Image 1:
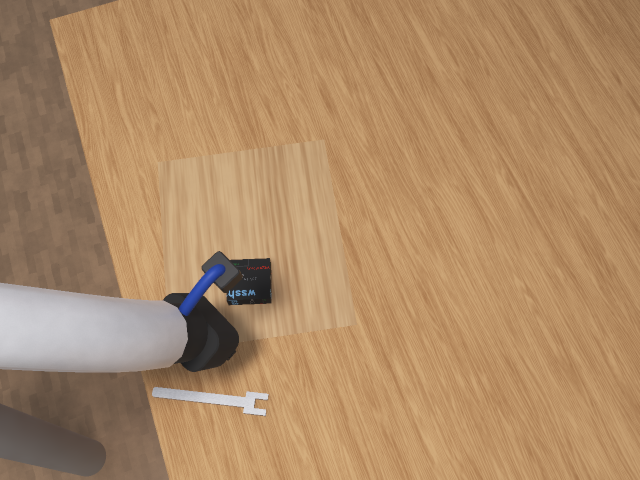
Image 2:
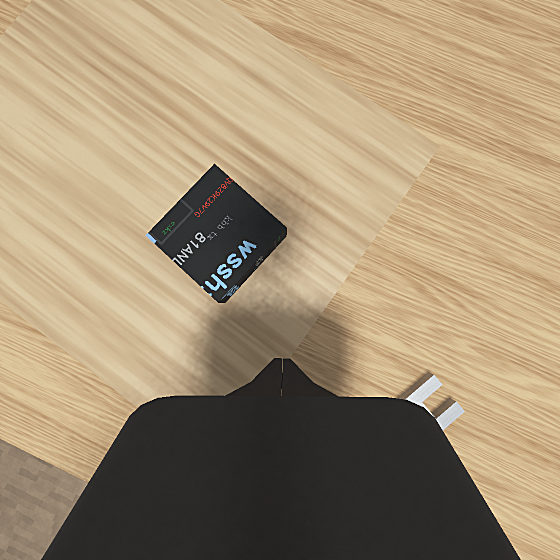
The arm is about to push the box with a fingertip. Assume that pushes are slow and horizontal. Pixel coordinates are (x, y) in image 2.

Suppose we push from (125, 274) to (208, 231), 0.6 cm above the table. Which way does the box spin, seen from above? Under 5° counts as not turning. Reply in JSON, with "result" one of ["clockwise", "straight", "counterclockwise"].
{"result": "clockwise"}
